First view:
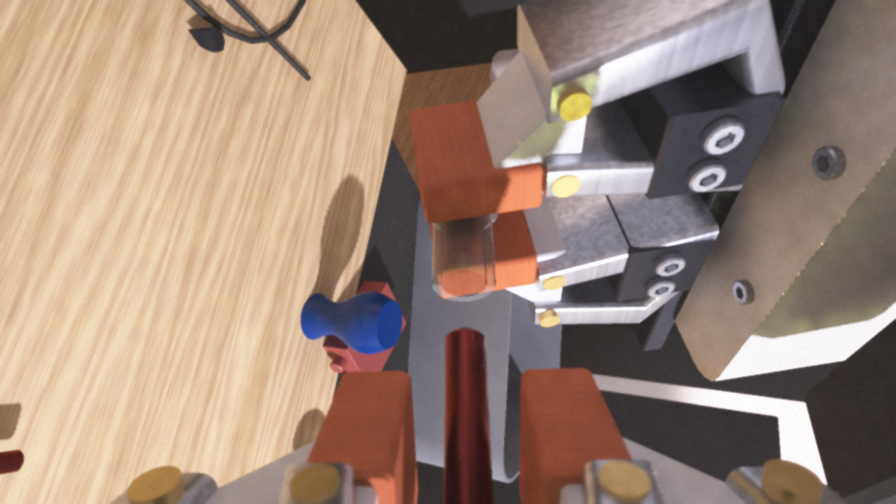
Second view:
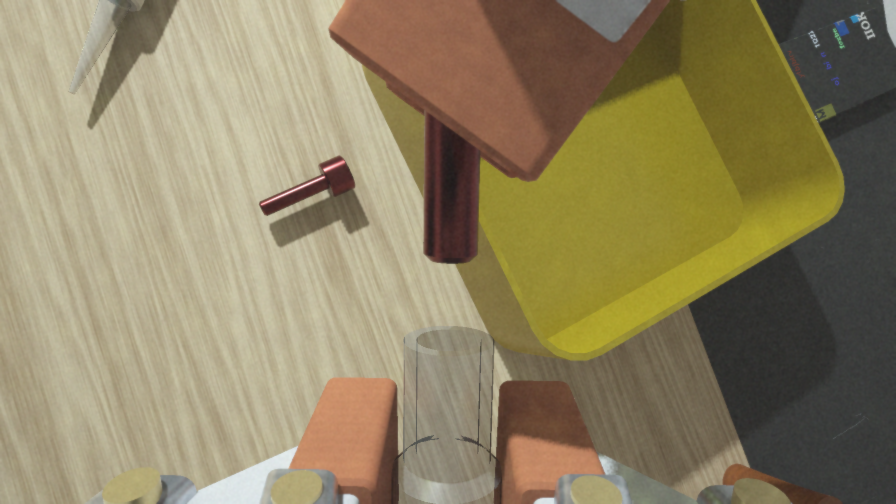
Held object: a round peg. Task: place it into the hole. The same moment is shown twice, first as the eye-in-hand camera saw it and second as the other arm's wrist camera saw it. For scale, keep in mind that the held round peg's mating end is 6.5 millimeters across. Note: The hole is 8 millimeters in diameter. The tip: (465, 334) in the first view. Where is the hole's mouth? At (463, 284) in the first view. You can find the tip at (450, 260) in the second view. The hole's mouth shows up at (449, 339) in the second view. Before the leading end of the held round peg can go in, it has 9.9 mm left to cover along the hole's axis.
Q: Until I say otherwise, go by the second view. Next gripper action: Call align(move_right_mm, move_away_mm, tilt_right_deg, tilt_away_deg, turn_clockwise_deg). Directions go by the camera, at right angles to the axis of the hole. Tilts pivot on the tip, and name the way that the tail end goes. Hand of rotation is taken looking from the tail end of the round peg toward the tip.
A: align(0.0, 0.0, 0, 0, 0)
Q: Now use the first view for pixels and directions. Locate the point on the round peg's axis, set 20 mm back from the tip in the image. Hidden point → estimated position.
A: (467, 465)
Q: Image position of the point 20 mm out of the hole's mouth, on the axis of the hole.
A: (466, 395)
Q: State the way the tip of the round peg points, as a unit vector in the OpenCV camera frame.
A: [0.00, -0.79, 0.62]
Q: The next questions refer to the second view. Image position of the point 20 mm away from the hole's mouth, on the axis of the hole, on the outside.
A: (451, 174)
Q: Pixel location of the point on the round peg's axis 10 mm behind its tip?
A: (451, 175)
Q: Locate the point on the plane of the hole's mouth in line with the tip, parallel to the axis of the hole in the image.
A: (449, 339)
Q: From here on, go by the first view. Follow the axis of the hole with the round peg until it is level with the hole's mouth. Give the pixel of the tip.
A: (463, 284)
